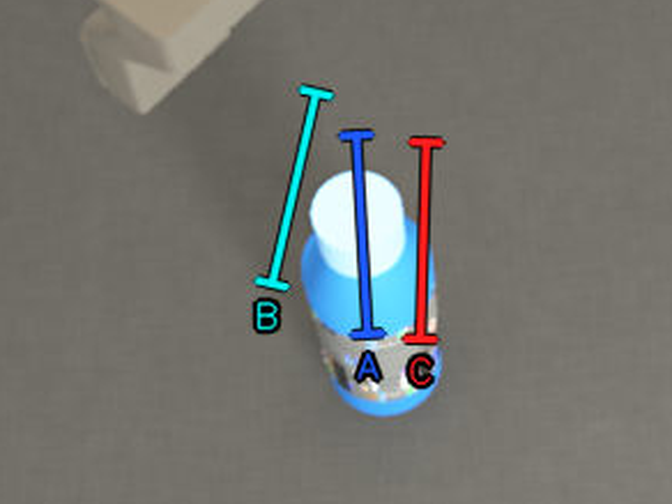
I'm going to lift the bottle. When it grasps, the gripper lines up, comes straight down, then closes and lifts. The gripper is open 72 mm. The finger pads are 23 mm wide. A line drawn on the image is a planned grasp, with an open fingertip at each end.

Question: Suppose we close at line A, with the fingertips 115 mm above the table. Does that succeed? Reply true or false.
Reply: true
